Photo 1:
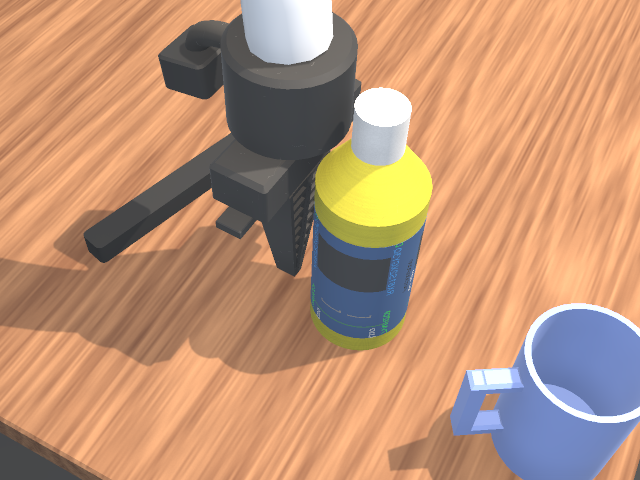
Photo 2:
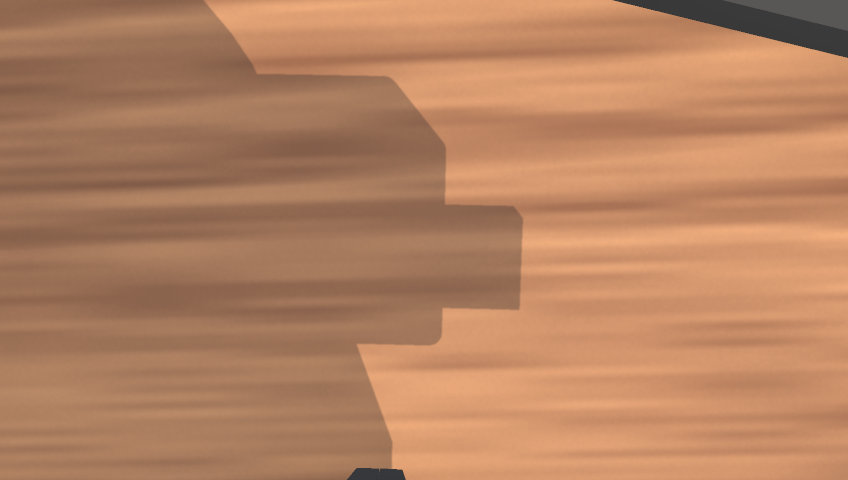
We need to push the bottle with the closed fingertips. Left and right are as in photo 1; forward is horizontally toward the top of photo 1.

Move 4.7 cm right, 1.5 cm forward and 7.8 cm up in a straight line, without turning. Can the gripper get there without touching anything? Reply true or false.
false
